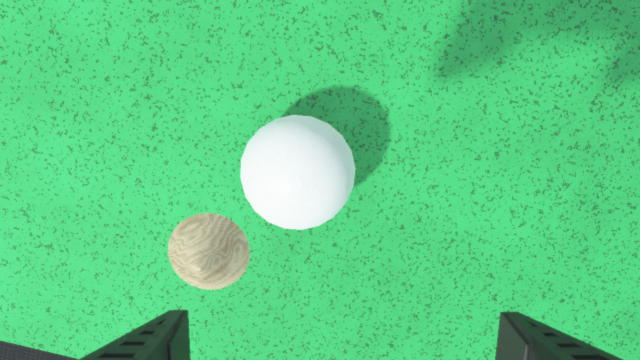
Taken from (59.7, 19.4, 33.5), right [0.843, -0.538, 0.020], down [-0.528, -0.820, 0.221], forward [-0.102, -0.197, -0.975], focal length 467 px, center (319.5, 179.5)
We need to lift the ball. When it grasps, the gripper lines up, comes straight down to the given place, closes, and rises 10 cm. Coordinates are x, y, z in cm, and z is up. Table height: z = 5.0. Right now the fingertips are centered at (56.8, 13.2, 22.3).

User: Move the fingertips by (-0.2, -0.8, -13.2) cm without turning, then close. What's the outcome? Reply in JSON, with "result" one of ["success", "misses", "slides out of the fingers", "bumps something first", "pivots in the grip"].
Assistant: {"result": "bumps something first"}

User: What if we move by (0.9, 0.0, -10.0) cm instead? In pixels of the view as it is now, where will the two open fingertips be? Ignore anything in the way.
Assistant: (259, 210) and (432, 212)

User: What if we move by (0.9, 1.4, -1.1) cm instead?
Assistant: (197, 259) and (486, 261)

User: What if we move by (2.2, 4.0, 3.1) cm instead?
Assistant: (113, 202) and (567, 207)

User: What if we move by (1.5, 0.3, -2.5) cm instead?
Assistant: (242, 260) and (502, 262)
